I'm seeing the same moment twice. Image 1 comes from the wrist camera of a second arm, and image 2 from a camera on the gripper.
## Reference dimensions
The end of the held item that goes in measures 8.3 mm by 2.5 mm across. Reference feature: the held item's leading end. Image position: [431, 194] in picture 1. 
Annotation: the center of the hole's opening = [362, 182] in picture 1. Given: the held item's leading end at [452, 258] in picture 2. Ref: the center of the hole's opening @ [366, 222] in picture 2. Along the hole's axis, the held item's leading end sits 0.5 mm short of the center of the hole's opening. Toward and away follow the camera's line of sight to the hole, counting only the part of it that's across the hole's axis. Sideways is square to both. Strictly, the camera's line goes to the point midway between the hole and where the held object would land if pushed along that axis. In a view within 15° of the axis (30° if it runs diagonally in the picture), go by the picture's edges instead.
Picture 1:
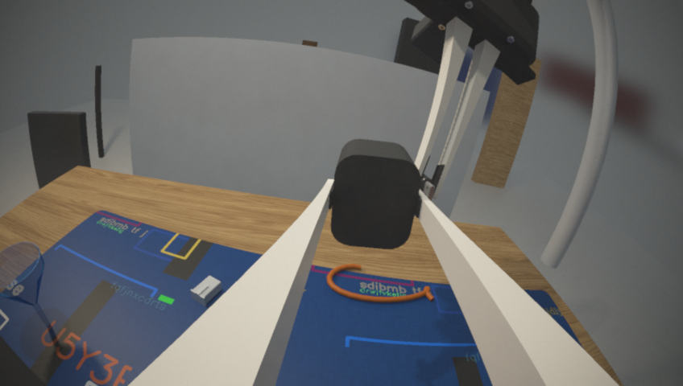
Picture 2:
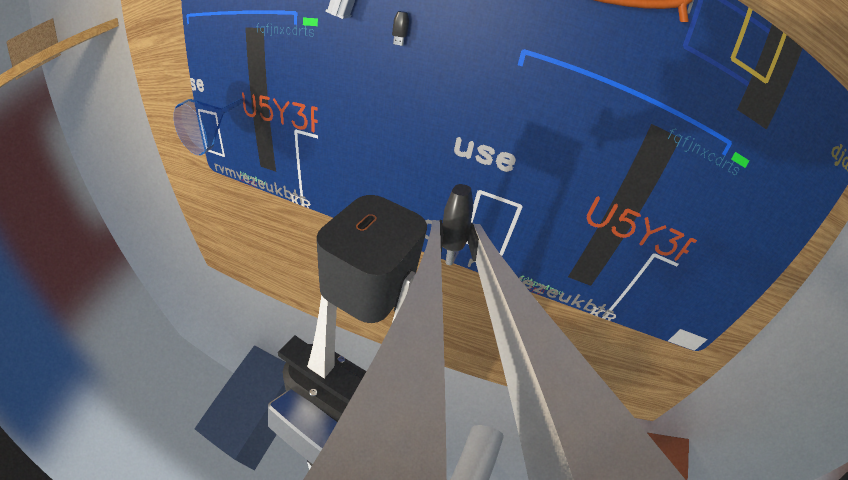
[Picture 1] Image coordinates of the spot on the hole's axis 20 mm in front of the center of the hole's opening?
[362, 169]
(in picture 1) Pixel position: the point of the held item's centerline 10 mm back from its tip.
[423, 187]
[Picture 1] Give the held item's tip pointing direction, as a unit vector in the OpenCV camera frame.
[0.09, 0.33, -0.94]
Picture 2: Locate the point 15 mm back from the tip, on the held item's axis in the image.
[457, 220]
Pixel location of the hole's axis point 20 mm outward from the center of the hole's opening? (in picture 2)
[371, 175]
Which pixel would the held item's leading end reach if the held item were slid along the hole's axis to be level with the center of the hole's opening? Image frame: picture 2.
[451, 259]
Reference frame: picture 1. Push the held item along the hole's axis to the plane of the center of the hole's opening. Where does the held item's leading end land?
[431, 194]
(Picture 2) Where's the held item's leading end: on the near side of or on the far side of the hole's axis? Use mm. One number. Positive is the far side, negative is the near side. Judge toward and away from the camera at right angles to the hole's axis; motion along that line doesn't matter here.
-10
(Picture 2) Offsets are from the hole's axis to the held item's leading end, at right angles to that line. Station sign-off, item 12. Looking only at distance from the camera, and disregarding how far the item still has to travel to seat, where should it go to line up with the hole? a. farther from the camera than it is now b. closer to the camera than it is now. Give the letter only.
a
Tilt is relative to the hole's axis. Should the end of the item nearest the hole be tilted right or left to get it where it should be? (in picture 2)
left
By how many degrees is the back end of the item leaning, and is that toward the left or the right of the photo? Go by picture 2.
7°, toward the left.
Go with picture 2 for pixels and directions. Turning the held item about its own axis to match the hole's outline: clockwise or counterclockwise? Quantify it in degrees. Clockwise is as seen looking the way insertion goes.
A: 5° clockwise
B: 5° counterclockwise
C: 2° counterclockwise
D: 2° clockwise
A
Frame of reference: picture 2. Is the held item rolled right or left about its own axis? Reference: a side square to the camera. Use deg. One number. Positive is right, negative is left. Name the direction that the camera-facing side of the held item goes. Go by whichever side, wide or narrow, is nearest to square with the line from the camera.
-13
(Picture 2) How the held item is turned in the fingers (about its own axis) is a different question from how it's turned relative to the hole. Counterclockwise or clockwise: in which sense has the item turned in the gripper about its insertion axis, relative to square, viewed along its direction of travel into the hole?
Clockwise
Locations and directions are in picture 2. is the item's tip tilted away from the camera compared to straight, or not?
no
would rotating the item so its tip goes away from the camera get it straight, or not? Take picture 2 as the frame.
yes
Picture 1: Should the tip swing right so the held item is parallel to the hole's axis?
no
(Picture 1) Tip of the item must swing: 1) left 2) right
1
